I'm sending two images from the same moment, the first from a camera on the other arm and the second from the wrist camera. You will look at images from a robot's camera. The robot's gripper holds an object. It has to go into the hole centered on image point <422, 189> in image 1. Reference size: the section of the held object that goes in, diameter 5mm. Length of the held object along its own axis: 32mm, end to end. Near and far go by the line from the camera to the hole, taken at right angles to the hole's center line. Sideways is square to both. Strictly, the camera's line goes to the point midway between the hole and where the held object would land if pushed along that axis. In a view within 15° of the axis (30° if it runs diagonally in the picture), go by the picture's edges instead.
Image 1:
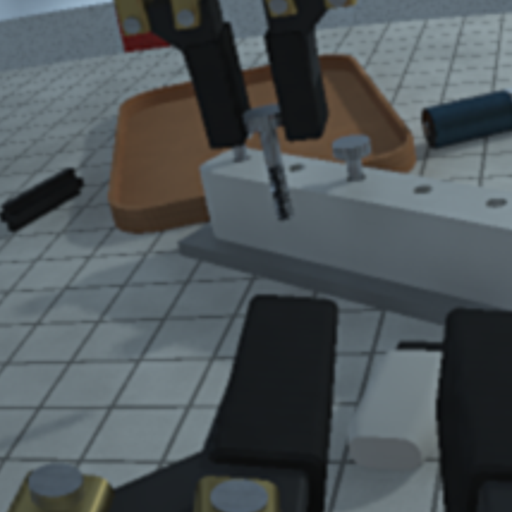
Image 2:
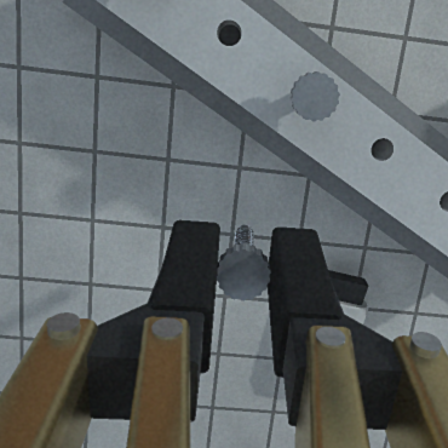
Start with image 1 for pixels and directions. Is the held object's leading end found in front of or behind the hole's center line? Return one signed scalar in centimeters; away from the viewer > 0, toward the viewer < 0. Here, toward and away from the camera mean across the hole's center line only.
-1.76

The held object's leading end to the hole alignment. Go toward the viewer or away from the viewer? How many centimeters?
away, 1.76 cm

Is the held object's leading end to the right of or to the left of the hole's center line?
left

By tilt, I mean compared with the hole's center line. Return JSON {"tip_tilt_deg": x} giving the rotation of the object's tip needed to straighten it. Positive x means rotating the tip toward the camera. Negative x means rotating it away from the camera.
{"tip_tilt_deg": -2}

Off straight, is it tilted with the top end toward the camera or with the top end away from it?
Top away

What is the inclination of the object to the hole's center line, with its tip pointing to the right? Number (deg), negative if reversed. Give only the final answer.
+1
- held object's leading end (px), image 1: (285, 217)
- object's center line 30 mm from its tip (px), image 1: (264, 117)
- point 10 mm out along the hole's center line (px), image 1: (419, 159)
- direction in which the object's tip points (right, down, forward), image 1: [0.14, 0.89, 0.44]
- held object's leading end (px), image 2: (244, 232)
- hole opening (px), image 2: (382, 149)
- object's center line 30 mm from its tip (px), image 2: (243, 272)
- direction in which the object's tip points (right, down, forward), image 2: [-0.03, -0.25, 0.97]
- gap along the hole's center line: 0.59 cm
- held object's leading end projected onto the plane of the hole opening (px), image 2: (244, 226)
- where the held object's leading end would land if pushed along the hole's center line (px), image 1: (289, 236)
